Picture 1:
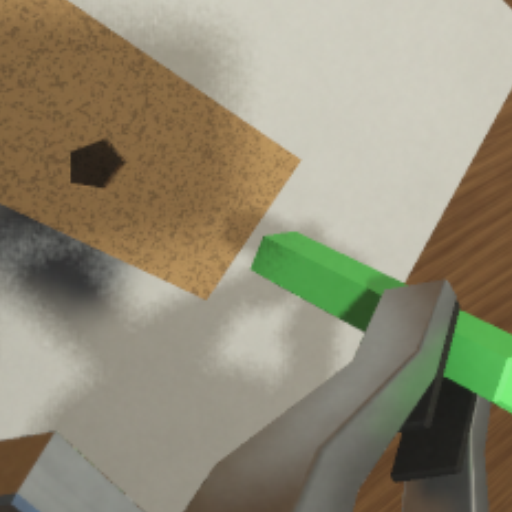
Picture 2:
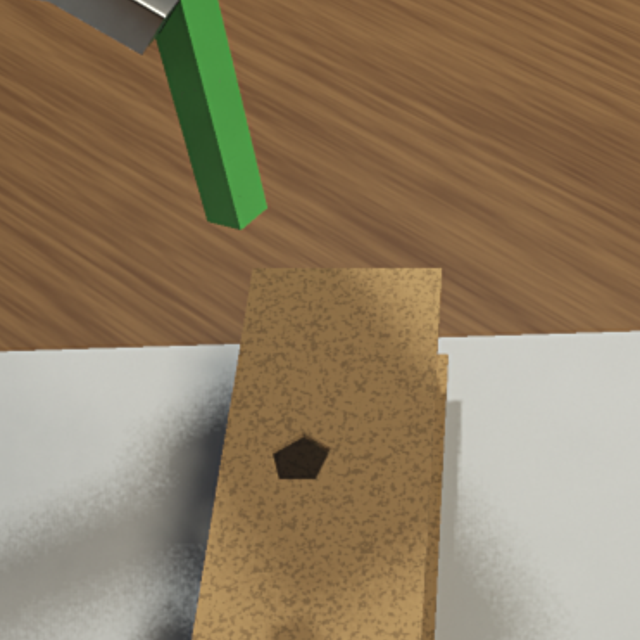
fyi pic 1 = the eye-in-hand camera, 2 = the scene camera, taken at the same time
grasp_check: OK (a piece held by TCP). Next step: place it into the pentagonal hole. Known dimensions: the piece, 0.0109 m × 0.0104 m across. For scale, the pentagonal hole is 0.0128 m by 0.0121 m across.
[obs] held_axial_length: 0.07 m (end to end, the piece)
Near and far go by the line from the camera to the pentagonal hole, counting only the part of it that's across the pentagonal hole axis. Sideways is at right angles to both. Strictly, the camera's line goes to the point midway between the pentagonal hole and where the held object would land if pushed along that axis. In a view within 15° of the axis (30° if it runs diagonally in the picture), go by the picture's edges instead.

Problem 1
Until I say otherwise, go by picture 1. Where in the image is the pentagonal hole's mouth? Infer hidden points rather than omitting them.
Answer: [96, 165]

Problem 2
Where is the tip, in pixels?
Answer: [275, 255]

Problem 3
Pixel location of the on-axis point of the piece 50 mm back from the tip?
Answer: [438, 339]

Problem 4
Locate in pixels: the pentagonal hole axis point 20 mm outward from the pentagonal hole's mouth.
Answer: [135, 182]

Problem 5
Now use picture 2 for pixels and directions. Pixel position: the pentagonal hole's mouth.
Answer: [299, 457]

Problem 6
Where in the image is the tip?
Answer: [236, 210]

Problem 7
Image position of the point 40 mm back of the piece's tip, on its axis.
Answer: [191, 38]

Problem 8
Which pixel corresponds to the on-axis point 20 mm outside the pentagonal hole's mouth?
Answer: [288, 402]

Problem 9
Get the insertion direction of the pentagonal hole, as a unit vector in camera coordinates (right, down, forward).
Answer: [0.02, 0.66, 0.75]

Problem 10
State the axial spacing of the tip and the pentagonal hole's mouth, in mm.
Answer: 78.9 mm

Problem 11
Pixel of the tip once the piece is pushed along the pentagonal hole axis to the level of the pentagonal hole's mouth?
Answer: [290, 458]

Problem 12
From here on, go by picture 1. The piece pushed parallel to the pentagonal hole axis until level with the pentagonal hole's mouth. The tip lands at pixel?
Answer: [92, 172]

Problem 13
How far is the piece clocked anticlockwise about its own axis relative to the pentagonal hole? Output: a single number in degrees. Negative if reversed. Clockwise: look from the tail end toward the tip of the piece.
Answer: -20

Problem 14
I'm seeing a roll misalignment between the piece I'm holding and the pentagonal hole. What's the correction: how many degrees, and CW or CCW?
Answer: 20° CCW

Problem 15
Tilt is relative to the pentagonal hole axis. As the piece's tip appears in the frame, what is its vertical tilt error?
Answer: Tip tilted up

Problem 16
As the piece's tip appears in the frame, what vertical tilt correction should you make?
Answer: Tip tilted down

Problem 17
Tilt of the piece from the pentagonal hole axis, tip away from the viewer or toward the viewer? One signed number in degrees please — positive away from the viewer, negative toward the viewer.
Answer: 1

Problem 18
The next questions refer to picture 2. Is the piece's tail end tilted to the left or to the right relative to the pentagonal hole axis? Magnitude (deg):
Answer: Left, 2°

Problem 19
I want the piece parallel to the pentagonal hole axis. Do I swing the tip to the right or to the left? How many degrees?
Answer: Left, 2°

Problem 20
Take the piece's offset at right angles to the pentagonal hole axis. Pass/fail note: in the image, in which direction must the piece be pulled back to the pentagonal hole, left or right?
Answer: Right

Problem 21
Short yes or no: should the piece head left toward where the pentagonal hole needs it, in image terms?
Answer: No
